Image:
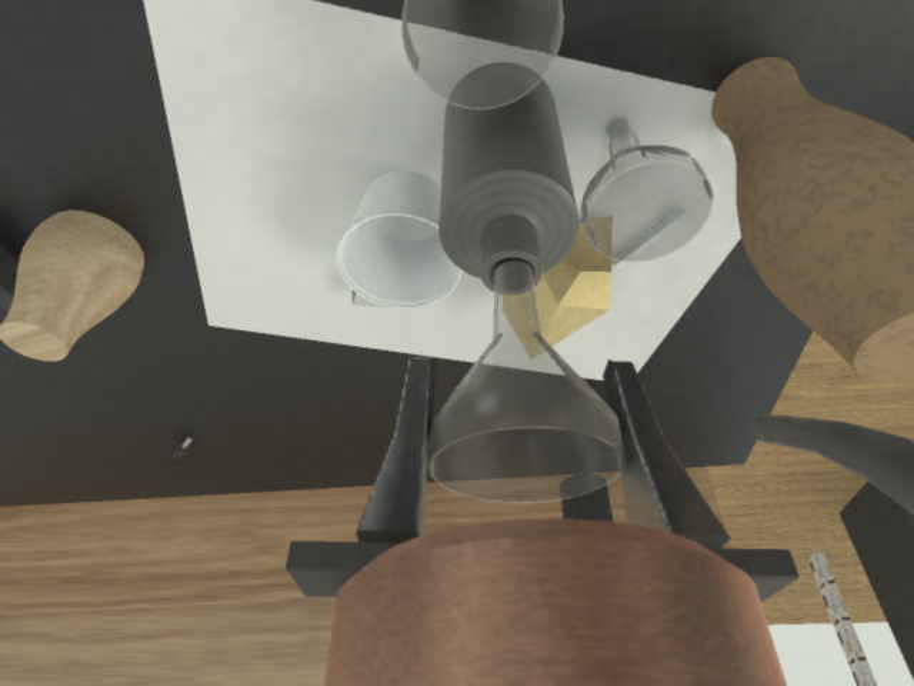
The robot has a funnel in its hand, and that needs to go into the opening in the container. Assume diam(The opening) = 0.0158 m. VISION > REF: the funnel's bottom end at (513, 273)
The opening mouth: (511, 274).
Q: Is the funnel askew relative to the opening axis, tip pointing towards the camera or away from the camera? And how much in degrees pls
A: Towards, 5°
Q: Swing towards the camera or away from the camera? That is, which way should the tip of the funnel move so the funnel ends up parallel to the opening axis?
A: Away
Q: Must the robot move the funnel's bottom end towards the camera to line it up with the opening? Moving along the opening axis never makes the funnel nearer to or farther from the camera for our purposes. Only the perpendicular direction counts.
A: No
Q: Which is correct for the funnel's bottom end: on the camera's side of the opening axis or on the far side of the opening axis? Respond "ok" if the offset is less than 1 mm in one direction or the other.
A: Camera's side
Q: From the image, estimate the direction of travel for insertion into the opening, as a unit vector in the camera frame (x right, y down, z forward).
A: [0.01, -0.77, 0.64]
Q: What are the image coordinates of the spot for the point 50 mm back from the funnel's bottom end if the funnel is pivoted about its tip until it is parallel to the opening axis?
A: (523, 405)
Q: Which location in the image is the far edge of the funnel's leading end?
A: (514, 285)
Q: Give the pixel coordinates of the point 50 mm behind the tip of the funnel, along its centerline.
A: (521, 413)
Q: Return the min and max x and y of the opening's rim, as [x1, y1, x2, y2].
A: [488, 257, 534, 290]
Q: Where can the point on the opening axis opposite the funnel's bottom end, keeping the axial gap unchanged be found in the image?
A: (512, 293)
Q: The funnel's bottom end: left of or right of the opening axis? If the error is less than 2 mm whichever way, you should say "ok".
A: ok
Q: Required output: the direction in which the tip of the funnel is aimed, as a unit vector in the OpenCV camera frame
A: [0.01, -0.82, 0.57]
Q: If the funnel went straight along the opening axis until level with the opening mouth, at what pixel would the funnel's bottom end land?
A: (512, 254)
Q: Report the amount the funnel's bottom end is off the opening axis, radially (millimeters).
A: 8.8 mm
